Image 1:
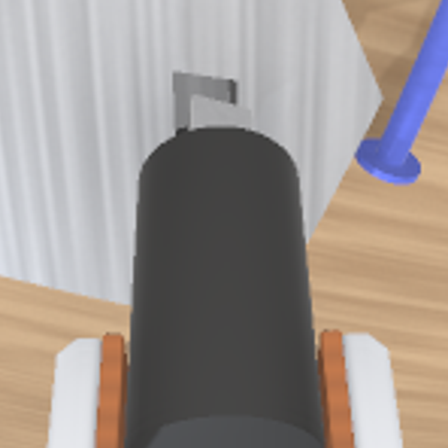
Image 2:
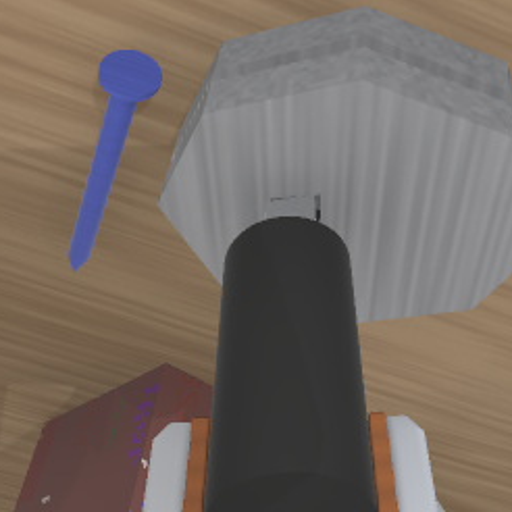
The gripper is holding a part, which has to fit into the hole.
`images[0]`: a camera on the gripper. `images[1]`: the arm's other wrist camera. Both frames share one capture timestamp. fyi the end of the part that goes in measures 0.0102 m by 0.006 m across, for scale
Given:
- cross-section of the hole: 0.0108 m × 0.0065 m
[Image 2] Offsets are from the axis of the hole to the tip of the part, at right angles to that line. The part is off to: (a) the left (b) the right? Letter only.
a
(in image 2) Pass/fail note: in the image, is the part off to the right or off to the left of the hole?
Off to the left
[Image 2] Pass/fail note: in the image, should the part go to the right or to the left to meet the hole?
To the right
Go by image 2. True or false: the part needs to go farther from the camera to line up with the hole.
True
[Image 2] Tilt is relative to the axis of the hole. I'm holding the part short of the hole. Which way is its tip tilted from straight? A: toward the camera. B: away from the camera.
B
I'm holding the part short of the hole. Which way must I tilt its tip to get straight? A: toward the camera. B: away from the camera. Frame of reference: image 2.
A
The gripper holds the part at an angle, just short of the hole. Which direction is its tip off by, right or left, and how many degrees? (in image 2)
Left, 6.3 degrees
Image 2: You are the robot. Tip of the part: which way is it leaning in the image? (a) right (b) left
b
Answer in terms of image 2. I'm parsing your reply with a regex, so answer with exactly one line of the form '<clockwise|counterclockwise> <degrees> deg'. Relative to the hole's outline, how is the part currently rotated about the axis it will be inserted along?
clockwise 5.4 deg
